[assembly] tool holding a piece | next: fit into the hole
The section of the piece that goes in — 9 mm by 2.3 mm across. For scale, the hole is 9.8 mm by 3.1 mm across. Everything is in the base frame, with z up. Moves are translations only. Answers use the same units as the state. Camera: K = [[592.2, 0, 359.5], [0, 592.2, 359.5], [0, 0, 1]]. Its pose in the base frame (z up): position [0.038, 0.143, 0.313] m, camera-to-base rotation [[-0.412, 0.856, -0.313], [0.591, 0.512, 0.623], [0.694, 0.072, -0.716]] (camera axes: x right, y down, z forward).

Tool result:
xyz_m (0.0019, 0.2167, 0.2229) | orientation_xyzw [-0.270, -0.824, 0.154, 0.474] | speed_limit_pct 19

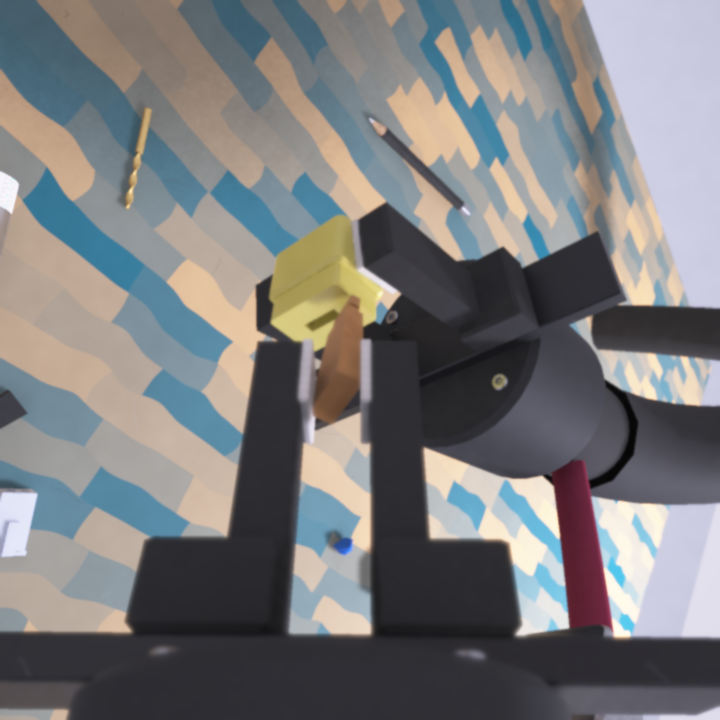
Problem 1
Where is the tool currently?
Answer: (0.0019, 0.2167, 0.2229)
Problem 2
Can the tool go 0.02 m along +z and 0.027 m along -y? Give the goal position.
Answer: (0.0019, 0.1897, 0.2429)
